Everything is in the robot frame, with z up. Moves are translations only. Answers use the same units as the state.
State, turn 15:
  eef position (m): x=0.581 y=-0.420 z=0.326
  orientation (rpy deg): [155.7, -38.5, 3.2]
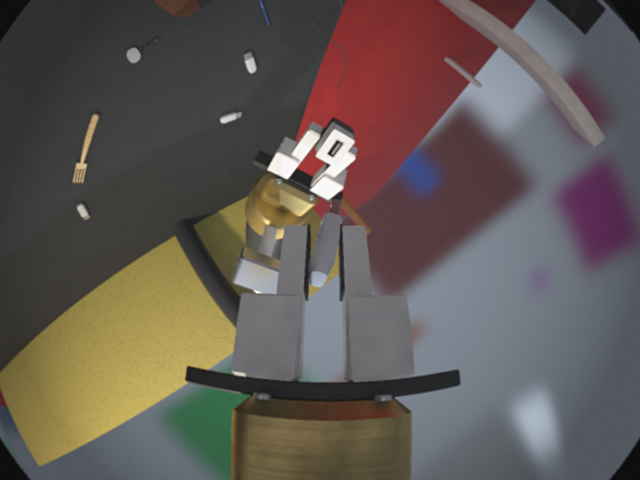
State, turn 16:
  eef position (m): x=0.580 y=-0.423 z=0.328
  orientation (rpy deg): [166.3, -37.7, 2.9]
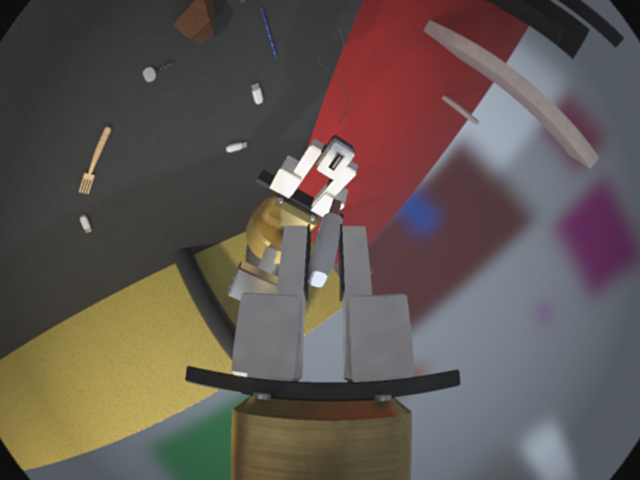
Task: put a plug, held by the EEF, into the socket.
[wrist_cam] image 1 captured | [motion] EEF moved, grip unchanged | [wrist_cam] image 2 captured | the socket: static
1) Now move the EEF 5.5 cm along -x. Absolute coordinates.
x=0.525 y=-0.423 z=0.328
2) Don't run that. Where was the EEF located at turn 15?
x=0.581 y=-0.420 z=0.326
